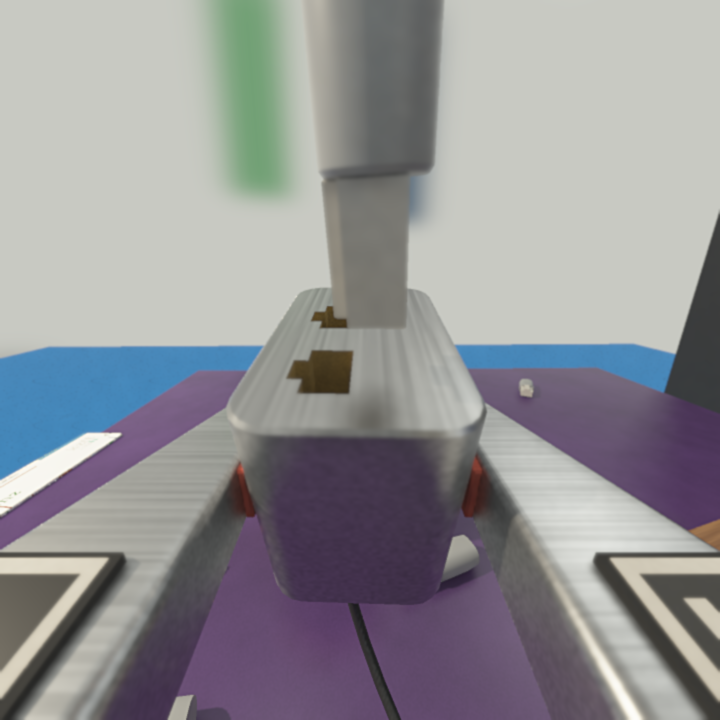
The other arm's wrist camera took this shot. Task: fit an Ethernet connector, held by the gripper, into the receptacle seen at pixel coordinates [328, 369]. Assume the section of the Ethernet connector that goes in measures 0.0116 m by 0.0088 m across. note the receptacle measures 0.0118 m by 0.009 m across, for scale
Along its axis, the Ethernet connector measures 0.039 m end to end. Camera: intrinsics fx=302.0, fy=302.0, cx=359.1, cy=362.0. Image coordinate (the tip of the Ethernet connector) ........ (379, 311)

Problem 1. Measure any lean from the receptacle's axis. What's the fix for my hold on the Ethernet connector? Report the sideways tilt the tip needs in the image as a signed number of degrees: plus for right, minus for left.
-2.7°
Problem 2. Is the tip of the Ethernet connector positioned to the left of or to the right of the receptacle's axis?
Right
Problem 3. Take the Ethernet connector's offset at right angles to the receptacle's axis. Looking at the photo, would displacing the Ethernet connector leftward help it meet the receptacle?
Yes
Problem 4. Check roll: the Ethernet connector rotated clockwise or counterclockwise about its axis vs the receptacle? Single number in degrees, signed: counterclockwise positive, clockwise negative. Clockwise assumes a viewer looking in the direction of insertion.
-5.3
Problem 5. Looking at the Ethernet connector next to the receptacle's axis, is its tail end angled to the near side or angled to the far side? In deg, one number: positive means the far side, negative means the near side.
1.4
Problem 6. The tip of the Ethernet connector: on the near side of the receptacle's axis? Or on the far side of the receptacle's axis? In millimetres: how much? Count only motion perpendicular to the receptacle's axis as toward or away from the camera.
Near side, 0.3 mm
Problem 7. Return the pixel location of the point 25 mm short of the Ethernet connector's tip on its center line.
(374, 45)
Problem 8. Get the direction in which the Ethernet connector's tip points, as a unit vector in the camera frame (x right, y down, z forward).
[0.05, 0.87, 0.49]
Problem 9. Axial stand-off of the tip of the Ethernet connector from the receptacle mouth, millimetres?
8.9 mm
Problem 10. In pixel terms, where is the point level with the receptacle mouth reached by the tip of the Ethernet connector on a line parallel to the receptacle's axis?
(377, 369)
